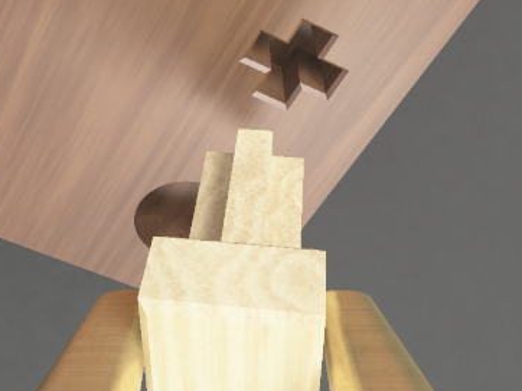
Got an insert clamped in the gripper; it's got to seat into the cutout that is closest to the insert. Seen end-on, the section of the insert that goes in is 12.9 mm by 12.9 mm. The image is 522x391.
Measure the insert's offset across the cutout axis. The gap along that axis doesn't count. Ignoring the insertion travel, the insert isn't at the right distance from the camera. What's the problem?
It's too far from the camera.
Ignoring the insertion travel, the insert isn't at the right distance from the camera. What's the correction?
Bring it closer to the camera.
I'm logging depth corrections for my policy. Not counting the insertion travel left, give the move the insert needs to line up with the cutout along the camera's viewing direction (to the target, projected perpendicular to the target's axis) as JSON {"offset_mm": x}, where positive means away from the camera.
{"offset_mm": -8.9}
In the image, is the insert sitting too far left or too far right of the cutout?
Left
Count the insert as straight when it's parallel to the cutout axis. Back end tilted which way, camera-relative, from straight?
Away from the camera.
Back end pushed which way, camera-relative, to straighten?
Toward the camera.
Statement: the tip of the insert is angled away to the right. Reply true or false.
true
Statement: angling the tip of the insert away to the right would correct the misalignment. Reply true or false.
false
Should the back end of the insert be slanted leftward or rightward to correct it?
It should be slanted rightward.
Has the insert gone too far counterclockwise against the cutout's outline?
Yes
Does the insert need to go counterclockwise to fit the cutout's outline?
No
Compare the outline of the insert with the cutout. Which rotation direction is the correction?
Clockwise
